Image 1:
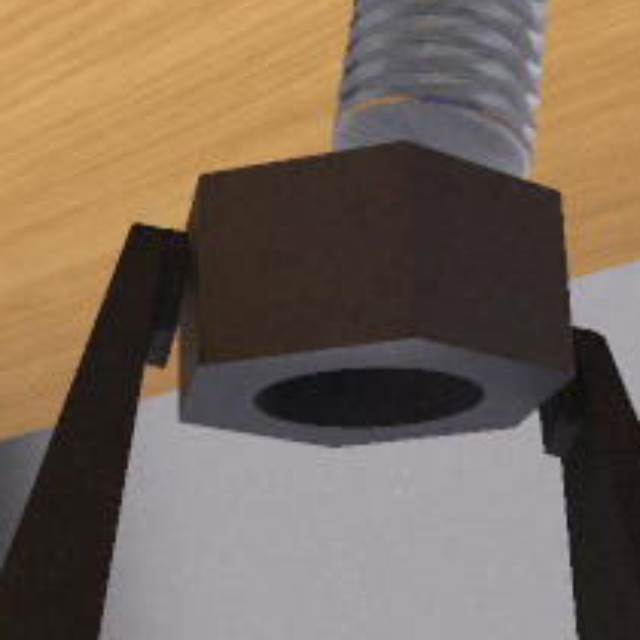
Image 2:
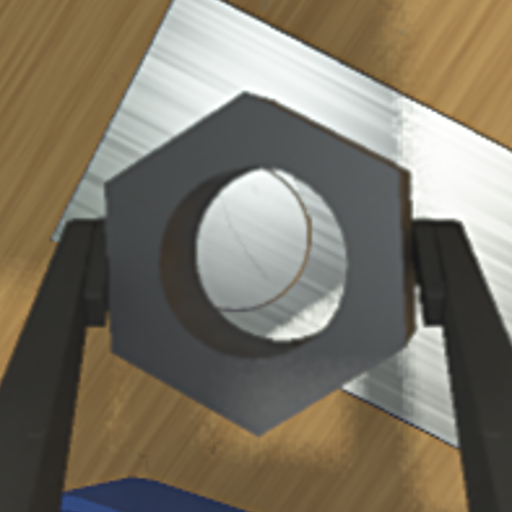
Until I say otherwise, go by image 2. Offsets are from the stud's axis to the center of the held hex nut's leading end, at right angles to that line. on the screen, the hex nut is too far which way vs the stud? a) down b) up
a
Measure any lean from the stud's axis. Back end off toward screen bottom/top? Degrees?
Toward screen top, 3°
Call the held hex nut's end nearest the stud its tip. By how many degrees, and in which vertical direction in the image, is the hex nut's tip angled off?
3° down
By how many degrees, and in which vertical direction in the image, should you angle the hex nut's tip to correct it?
3° up
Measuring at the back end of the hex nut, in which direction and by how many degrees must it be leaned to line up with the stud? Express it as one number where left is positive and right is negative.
-11°
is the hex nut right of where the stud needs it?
yes
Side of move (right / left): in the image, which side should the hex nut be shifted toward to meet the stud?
Left
